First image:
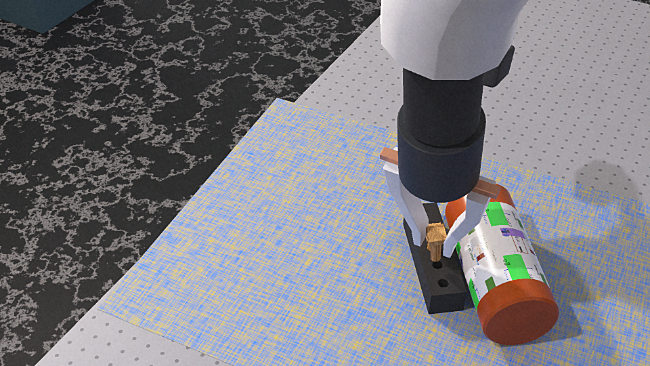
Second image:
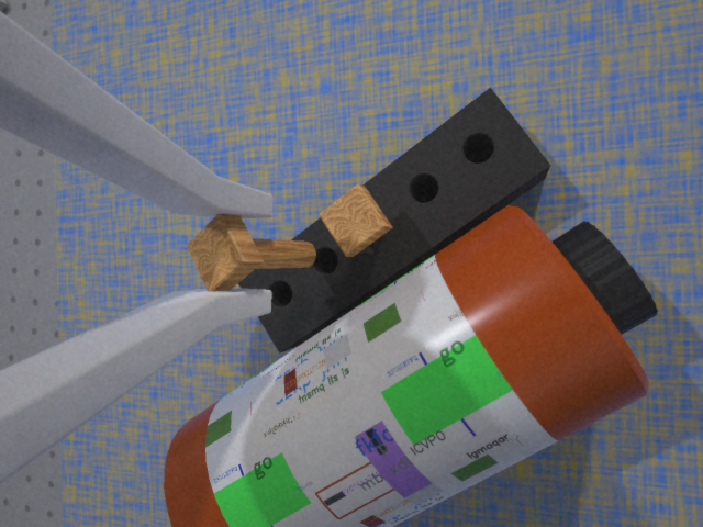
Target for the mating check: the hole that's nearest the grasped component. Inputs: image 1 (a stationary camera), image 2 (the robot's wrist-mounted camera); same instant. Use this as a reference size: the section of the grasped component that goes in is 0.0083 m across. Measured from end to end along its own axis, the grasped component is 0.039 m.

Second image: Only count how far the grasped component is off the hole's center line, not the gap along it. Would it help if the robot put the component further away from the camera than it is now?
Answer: No
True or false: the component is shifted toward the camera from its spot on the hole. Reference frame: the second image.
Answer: False
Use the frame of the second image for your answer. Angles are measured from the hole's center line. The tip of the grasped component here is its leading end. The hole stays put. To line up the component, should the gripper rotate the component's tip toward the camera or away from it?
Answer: Rotate the tip 12° away from the camera.
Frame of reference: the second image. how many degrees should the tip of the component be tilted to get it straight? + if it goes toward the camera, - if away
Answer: -12°
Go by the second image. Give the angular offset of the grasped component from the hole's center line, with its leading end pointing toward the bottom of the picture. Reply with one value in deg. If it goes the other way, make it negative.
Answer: -1
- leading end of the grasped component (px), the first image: (435, 257)
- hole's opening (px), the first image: (437, 264)
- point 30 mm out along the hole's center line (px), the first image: (441, 240)
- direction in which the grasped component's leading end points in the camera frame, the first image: [0.09, 0.58, 0.81]
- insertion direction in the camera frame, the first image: [0.00, 0.73, 0.68]
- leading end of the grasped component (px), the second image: (305, 254)
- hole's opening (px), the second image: (324, 261)
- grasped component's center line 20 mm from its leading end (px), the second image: (263, 253)
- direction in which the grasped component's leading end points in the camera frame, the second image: [0.50, -0.01, 0.86]
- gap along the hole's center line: 10.7 mm
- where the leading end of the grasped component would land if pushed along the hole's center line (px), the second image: (317, 255)
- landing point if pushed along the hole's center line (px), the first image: (434, 265)
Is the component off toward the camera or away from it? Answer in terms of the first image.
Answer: toward
